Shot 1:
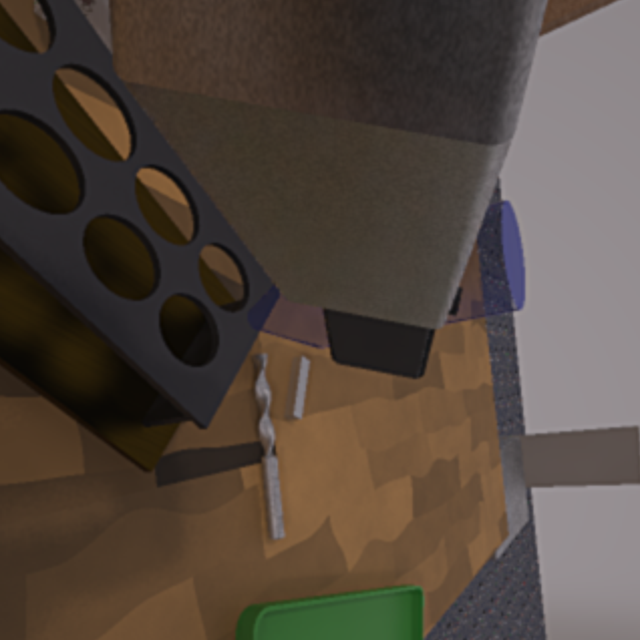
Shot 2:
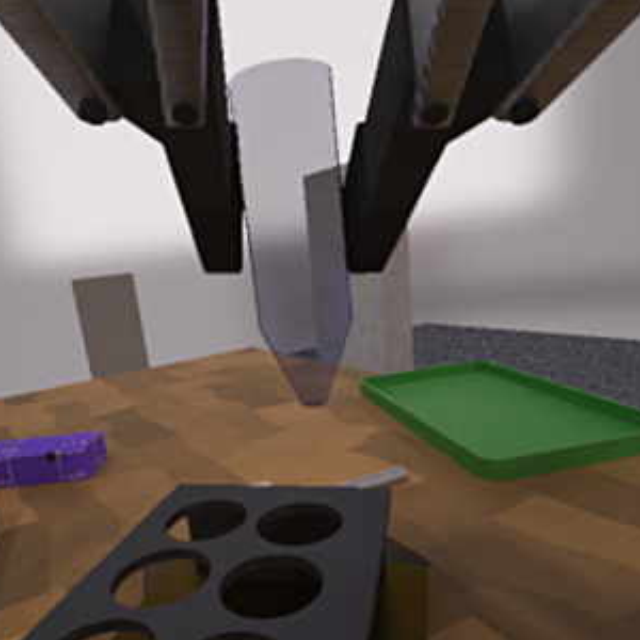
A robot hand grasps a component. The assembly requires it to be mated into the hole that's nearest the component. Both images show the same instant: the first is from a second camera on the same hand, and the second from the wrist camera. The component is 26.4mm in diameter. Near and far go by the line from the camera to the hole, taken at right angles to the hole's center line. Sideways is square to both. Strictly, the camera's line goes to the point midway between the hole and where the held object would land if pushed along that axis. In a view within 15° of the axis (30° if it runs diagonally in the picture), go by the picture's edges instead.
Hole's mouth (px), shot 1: [190, 330]
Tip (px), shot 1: [254, 319]
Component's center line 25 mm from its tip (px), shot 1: [316, 304]
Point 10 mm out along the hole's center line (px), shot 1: [209, 325]
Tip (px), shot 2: [314, 405]
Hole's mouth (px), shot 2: [299, 522]
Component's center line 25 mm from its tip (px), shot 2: [305, 319]
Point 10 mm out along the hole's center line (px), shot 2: [296, 494]
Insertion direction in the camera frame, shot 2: [0.11, 0.95, 0.28]
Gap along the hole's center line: 40.6 mm
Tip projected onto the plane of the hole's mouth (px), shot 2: [326, 529]
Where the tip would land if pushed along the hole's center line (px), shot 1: [172, 341]
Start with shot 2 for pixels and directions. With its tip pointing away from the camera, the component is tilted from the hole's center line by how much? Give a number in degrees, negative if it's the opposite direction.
-2
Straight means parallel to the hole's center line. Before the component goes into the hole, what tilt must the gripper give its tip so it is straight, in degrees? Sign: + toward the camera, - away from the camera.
-2°
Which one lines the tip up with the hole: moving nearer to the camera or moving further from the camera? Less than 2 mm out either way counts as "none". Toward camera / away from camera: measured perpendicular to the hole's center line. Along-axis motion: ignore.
Further
